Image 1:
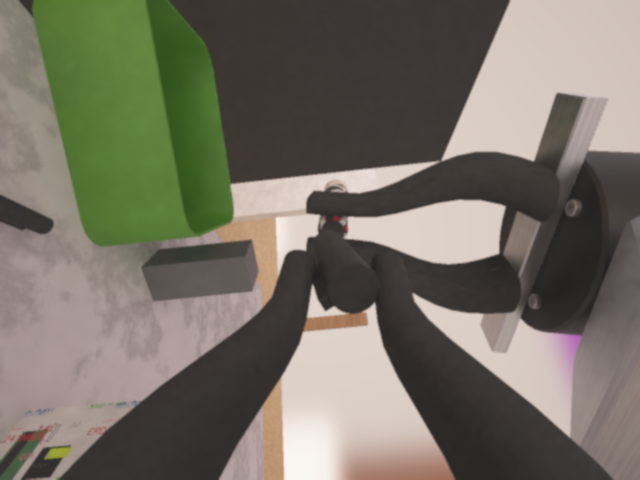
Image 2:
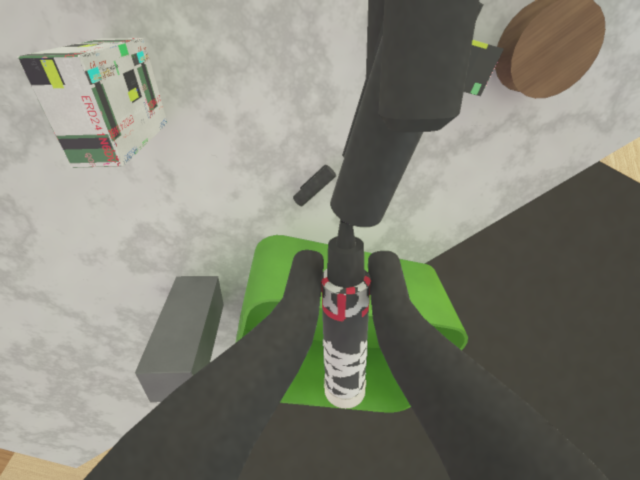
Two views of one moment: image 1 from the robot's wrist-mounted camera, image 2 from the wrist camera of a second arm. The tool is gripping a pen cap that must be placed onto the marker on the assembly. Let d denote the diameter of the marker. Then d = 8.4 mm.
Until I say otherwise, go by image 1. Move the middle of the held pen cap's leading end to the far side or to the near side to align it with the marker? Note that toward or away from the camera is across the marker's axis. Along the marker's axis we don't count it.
Far side
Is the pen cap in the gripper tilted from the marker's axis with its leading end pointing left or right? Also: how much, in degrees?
10 degrees left
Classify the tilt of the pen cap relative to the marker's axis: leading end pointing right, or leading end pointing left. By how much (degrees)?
10 degrees left
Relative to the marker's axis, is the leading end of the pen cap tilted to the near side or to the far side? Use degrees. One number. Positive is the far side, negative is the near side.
+17
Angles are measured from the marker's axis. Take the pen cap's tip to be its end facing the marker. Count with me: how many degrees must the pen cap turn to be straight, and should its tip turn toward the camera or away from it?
17 degrees, toward the camera.
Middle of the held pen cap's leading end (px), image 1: x=327, y=247
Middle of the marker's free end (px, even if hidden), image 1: x=331, y=250
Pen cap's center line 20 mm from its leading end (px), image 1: x=339, y=266
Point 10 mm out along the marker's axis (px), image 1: x=329, y=267
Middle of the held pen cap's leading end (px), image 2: x=356, y=209
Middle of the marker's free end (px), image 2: x=346, y=220
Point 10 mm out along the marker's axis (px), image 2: x=346, y=172
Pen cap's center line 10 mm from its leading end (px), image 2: x=372, y=167
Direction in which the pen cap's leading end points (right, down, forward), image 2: [-0.23, 0.70, 0.67]
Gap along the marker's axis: 0.002 m
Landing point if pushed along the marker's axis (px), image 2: x=355, y=218
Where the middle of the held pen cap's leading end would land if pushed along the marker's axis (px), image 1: x=328, y=244
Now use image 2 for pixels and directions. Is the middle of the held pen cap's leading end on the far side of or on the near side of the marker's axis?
Far side
